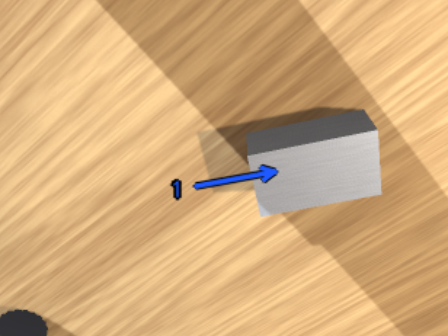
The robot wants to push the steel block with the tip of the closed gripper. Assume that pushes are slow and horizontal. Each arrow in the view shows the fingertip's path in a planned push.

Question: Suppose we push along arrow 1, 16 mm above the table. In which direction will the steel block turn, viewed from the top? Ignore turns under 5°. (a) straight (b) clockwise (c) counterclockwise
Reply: a
